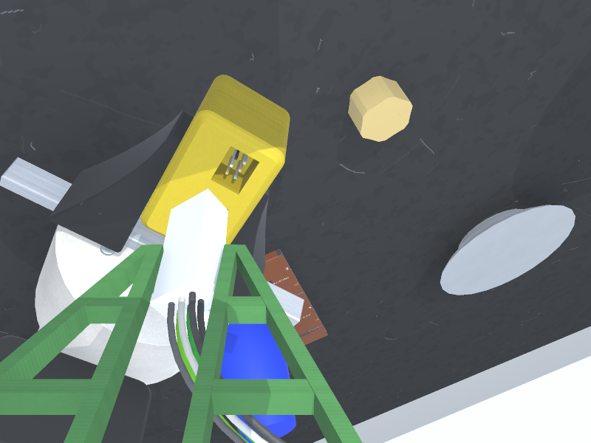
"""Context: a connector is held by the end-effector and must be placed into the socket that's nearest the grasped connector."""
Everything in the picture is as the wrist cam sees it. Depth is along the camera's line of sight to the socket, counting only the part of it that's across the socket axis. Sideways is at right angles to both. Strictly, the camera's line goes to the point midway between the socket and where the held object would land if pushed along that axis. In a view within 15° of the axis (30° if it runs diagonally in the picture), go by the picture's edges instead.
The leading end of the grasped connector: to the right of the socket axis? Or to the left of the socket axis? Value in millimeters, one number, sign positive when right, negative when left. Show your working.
Leading end at (199, 209), socket at (234, 170)
Gap along the axis ≈ 18.3 mm
Pushed straight in, it lands at (213, 172)
Its miss has a component of 20.0 px left
Scale that way ≈ 3.94 px/mm
Offset = 20.0 / 3.94 = 5.1 mm
Final answer: -5.1

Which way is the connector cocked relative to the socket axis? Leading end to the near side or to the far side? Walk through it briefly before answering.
Leading end at (199, 209)
20 mm back along its center line: (190, 271)
If it were straight, that would be at (180, 261)
The difference has a component of 7.4 px to the far side
At about 3.93 px/mm, that's 7.4 / 3.93 = 1.9 mm
Its rear end leans asin(1.9 / 20) = 5° that way, so its leading end points to the near side
Final answer: near side

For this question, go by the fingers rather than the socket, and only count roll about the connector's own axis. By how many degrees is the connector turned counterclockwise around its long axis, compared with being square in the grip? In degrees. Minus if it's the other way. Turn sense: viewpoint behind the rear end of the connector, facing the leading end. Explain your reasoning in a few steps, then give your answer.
Across its leading end, its midline runs from (181, 219) to (218, 198)
Square in the fingers, that would run from (176, 209) to (222, 208)
So it's rolled about 32° counterclockwise
Final answer: +32

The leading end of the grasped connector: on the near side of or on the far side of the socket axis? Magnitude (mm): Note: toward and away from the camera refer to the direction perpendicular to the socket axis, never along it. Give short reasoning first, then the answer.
Leading end at (199, 209), socket at (234, 170)
Gap along the axis ≈ 18.3 mm
Pushed straight in, it lands at (213, 172)
Its miss has a component of 8.4 px to the far side
Scale that way ≈ 3.42 px/mm
Offset = 8.4 / 3.42 = 2.5 mm
Final answer: far side, 2.5 mm

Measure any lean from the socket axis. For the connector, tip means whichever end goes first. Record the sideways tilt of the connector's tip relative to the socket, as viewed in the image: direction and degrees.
Left, 7°

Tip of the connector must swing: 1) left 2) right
2

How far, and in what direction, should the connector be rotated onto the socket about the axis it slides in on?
26 degrees counterclockwise

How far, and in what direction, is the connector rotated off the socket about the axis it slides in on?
26 degrees clockwise
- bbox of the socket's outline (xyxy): [210, 145, 259, 194]
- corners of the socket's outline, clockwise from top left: (230, 145), (259, 162), (238, 194), (210, 179)
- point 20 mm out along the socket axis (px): (223, 211)
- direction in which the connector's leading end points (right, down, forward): [-0.05, -0.64, 0.77]
